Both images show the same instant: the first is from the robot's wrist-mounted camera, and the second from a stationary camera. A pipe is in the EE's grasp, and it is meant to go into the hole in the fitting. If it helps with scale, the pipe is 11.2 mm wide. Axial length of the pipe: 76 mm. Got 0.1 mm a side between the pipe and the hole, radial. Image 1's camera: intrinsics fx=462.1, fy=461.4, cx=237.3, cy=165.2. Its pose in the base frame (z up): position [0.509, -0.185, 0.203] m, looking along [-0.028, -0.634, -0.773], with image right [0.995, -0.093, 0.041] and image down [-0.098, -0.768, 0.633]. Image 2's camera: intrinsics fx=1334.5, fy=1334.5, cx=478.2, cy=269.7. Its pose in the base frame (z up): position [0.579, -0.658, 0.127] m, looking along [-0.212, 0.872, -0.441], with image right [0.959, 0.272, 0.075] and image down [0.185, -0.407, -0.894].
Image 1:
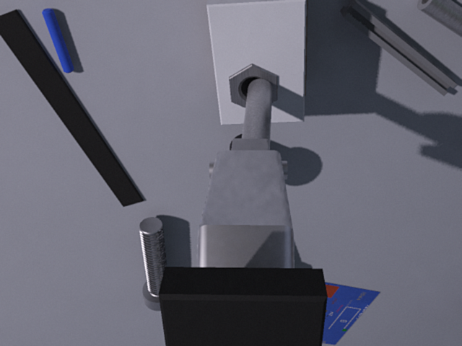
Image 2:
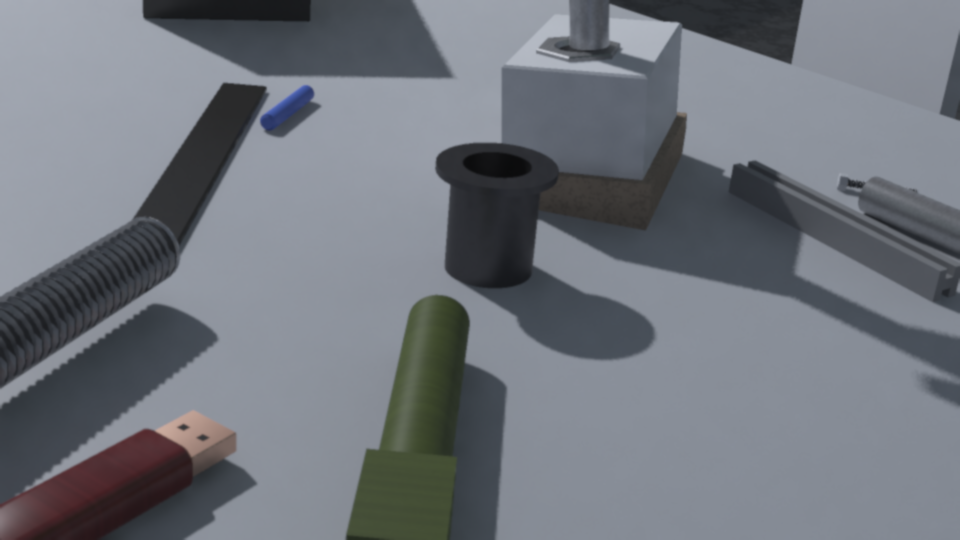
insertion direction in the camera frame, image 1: [0.04, -0.64, 0.77]
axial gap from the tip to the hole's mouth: 0.4 mm
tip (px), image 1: (260, 89)
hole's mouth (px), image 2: (578, 45)
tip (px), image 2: (589, 45)
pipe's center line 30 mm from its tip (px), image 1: (256, 127)
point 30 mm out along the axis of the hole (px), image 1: (252, 127)
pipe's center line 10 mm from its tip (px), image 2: (589, 10)
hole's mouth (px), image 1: (253, 89)
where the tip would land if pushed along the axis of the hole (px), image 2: (589, 46)
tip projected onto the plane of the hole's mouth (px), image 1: (260, 89)
